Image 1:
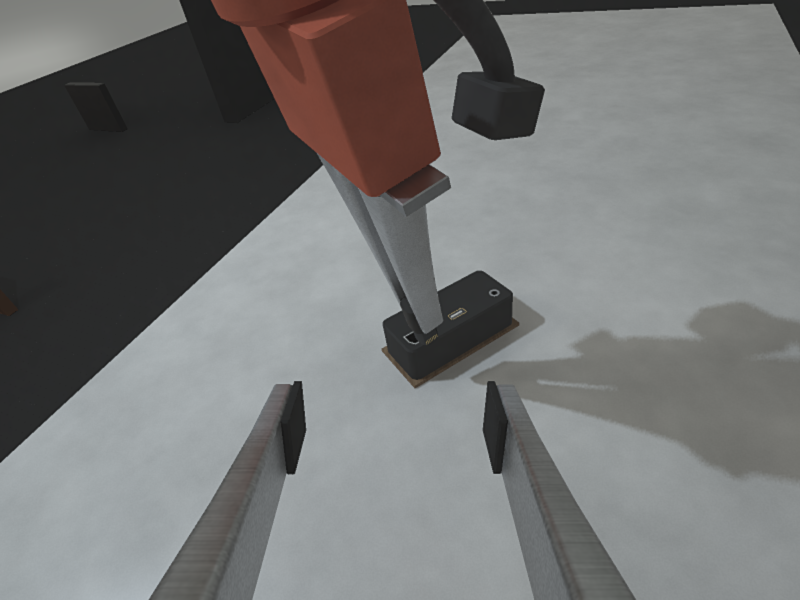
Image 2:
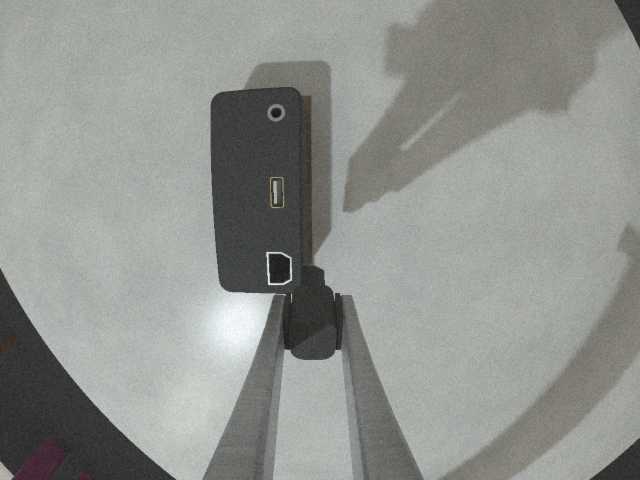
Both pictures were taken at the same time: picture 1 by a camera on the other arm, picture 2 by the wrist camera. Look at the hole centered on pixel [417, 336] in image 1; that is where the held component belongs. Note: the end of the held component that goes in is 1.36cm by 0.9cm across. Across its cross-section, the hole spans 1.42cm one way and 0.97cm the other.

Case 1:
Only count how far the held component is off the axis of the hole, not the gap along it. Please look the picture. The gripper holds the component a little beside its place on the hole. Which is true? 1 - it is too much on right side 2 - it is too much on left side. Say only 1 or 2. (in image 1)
1
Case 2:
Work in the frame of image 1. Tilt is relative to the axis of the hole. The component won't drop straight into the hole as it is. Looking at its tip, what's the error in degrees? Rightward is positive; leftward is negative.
+8.1°
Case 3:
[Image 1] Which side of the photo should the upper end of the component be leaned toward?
The right.
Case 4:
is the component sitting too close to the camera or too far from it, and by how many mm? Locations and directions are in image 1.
too close to the camera, 14.0 mm
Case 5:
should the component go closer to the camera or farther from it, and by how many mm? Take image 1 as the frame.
farther from the camera, 14.0 mm
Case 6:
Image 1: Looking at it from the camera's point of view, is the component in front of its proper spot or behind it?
front
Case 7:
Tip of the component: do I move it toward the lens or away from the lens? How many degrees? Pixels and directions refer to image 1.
Toward the lens, 7.9°
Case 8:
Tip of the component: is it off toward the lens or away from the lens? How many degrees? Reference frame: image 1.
Away from the lens, 7.9°
